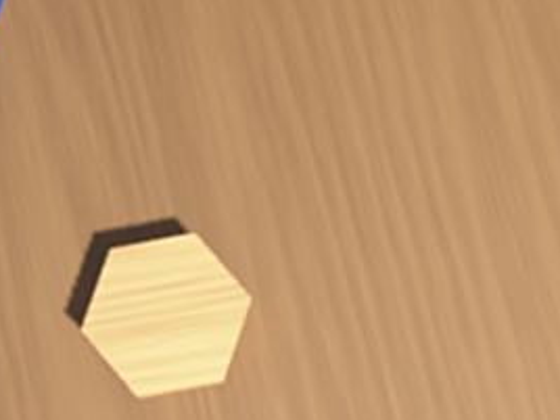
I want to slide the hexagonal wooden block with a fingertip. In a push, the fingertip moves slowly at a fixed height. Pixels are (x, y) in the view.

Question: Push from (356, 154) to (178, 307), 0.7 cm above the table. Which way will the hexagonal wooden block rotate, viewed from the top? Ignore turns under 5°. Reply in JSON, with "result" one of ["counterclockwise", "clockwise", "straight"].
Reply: {"result": "straight"}
